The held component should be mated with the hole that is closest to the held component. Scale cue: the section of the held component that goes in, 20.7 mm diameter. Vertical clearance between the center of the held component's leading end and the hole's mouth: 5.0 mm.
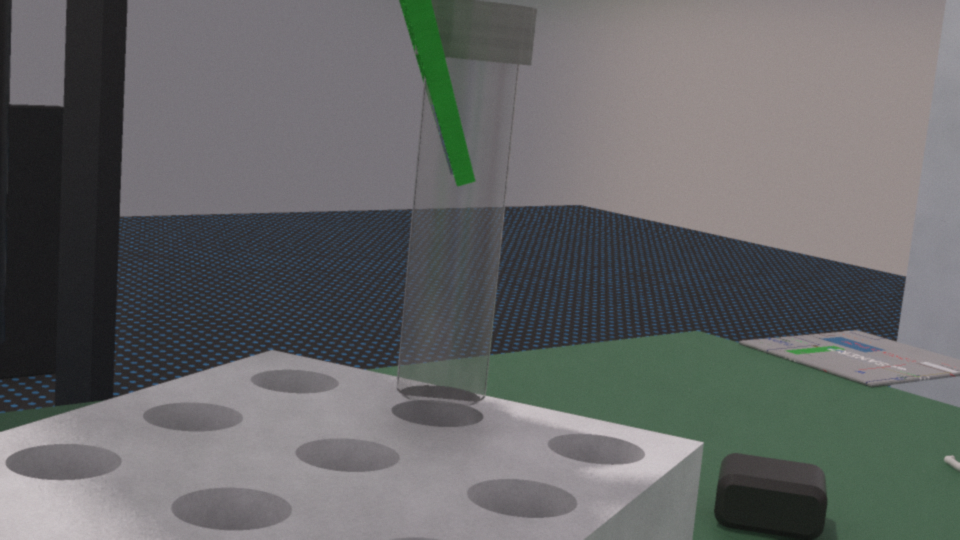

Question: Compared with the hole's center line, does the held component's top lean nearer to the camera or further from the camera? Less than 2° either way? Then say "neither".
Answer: neither
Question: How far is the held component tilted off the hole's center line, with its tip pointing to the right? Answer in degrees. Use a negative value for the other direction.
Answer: -1
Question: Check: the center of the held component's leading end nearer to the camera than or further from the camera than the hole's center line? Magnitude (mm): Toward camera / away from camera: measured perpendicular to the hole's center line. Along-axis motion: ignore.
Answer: 3 mm nearer
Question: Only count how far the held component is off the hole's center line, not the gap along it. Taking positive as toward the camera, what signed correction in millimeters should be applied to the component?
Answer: -3 mm
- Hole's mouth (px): [437, 413]
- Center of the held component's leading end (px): [440, 395]
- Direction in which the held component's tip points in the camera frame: [-0.10, 0.98, 0.16]
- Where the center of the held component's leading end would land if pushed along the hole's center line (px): [438, 416]
